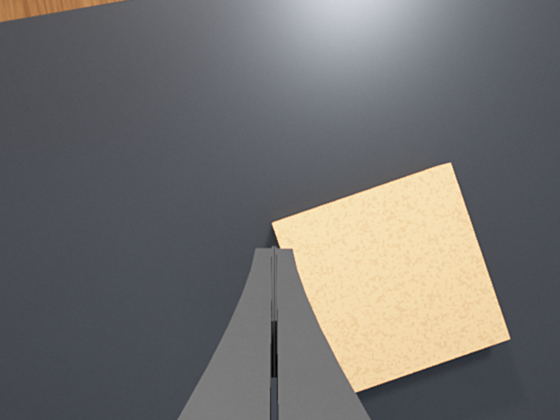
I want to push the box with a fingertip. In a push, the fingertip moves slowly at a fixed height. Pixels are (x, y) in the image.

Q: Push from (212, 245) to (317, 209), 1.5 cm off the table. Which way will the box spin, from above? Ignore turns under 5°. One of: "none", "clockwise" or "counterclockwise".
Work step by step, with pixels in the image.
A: In the image, it goes mostly right.
The center of mass is at (387, 278).
The push's line passes above the center of mass.
Pushing right, above the center of mass, turns it clockwise.
Answer: clockwise
